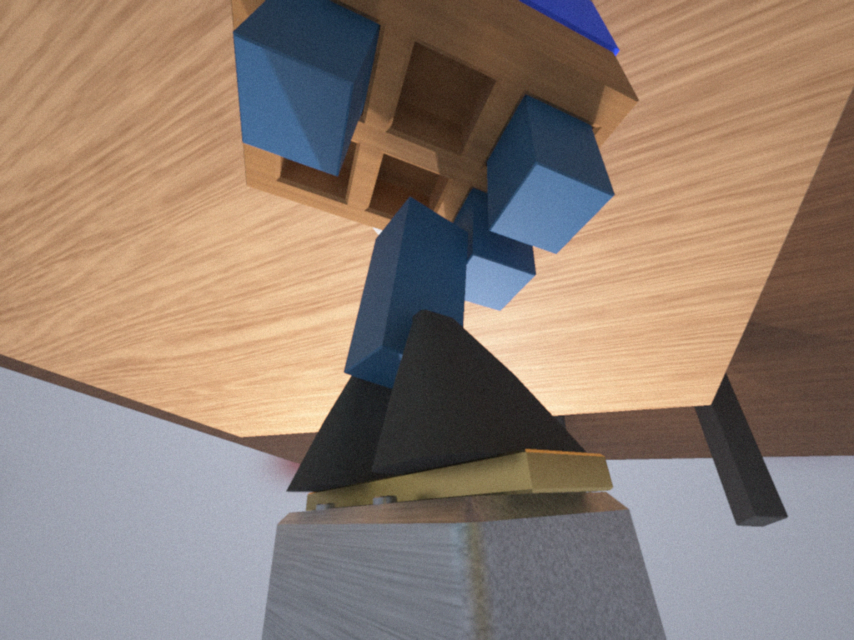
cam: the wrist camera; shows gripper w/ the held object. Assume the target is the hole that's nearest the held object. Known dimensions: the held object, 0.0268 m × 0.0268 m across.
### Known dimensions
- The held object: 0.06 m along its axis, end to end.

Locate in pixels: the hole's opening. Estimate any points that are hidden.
[406, 195]
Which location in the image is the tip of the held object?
[420, 234]
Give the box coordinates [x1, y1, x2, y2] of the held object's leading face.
[377, 197, 466, 264]
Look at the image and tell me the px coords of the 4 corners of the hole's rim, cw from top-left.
[383, 155], [449, 180], [425, 229], [367, 209]
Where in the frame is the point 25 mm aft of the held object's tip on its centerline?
[413, 284]
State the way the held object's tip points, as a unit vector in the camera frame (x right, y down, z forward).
[0.10, -0.85, 0.52]
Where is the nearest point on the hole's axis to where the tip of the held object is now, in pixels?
[400, 230]
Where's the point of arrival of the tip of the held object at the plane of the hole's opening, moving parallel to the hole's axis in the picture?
[425, 200]
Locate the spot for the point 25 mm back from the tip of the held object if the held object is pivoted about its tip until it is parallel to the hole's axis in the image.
[414, 282]
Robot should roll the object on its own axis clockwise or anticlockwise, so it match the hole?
anticlockwise
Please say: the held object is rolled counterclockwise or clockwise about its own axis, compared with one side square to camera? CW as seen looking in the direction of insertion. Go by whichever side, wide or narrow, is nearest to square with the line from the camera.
clockwise
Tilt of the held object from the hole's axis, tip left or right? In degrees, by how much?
1° right
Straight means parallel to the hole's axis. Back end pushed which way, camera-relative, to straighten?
Toward the camera.
